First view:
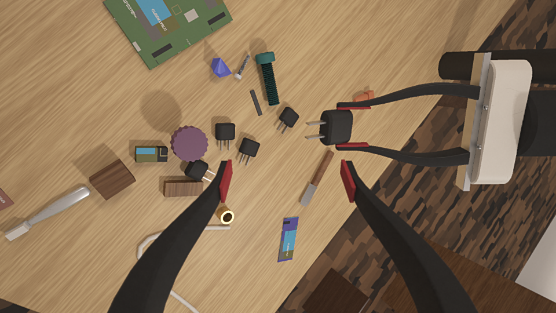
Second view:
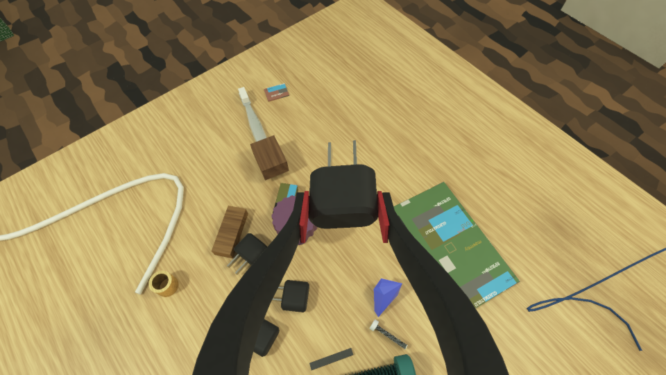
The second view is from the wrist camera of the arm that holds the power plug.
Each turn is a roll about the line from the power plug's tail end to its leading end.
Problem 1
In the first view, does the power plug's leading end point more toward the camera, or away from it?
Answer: Toward
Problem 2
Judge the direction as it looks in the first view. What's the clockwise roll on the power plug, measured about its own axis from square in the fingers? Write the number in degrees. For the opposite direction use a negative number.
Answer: 6.9
